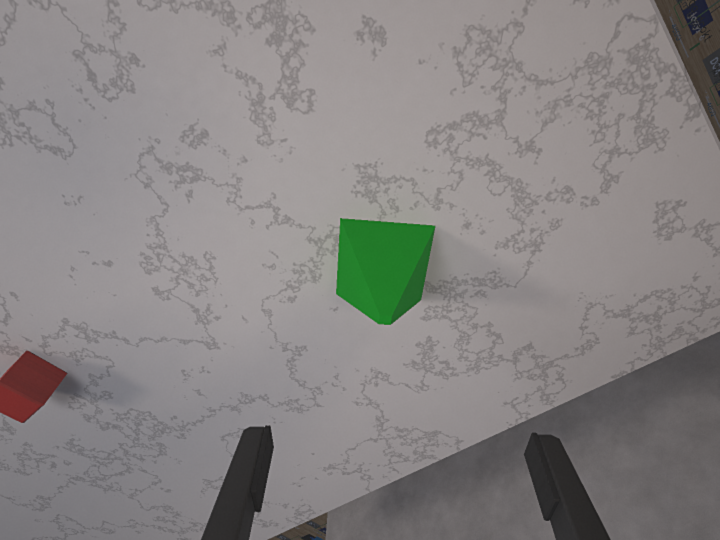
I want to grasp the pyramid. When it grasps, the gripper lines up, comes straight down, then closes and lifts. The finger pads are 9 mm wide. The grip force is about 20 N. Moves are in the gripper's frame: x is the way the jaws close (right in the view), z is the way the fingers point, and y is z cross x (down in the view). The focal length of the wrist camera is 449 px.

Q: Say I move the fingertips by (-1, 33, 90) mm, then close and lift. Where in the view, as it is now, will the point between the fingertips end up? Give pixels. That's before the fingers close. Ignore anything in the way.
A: (382, 314)

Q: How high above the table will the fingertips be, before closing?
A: 42 mm

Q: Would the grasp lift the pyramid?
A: Yes.

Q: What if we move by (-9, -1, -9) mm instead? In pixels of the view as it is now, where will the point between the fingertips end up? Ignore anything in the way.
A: (365, 469)

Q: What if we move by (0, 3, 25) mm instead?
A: (394, 375)

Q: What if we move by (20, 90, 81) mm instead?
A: (418, 409)
